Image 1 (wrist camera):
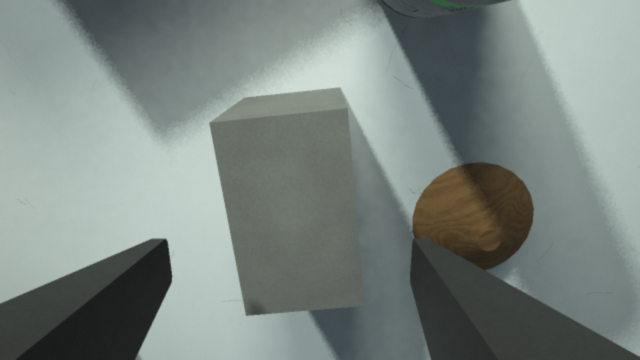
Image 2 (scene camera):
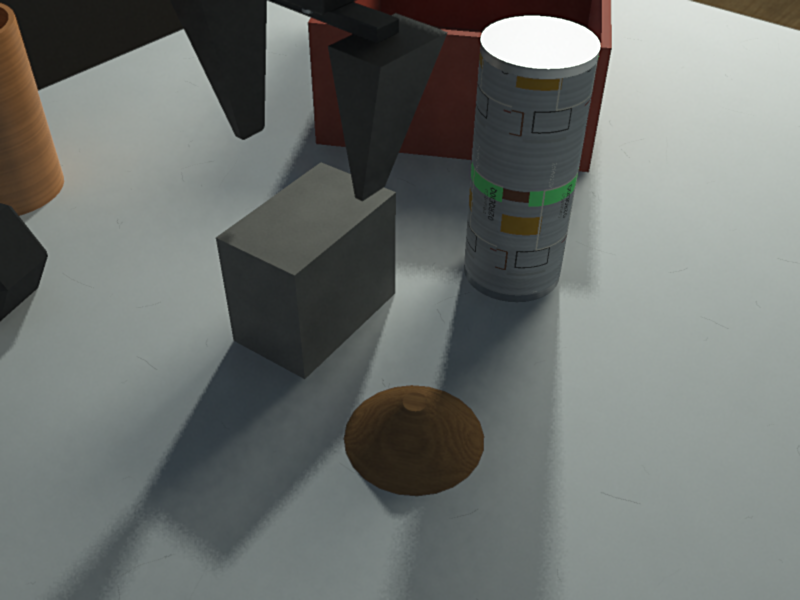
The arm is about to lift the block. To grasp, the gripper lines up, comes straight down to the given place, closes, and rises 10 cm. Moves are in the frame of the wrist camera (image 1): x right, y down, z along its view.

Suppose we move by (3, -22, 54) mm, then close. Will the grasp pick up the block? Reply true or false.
true

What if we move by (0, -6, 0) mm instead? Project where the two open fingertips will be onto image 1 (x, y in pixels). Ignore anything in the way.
(170, 240) and (411, 240)

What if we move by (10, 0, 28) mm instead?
(224, 244) and (420, 244)

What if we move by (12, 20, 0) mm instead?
(211, 328) and (452, 328)

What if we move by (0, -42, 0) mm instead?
(170, 117) and (411, 117)

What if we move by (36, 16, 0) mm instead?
(292, 312) and (534, 313)

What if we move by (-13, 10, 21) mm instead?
(154, 275) and (359, 276)

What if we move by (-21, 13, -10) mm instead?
(78, 314) and (340, 314)

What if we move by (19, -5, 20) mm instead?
(245, 234) and (453, 234)
